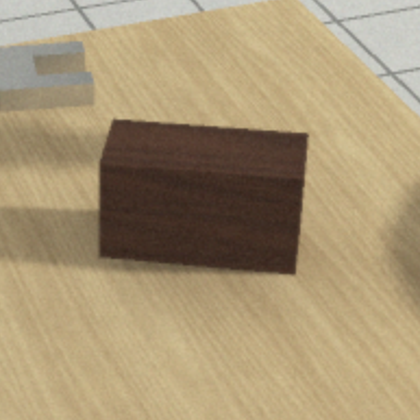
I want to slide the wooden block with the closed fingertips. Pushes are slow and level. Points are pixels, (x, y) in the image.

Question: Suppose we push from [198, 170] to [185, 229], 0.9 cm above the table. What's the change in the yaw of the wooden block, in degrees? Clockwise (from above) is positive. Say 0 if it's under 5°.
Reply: -48
